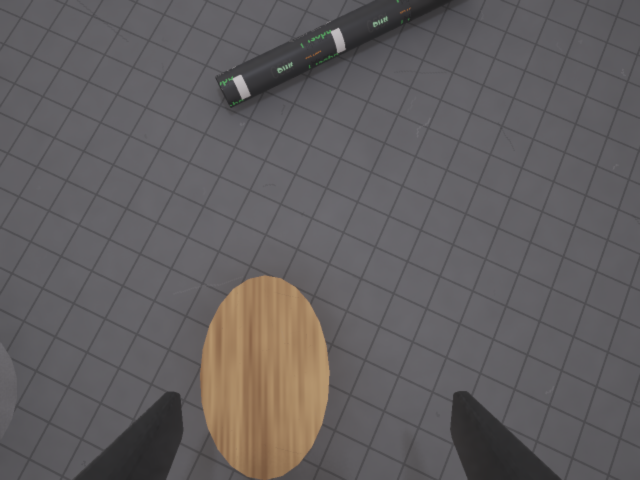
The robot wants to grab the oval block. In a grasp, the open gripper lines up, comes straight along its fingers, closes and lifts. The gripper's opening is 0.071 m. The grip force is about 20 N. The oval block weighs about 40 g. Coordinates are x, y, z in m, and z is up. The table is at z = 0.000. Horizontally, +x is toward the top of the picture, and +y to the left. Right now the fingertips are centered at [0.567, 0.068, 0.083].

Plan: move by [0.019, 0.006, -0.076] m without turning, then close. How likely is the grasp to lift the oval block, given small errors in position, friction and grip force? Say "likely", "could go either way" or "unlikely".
unlikely

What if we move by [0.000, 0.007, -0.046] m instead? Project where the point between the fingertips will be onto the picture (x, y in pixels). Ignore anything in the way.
[298, 386]

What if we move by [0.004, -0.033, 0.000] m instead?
[441, 395]
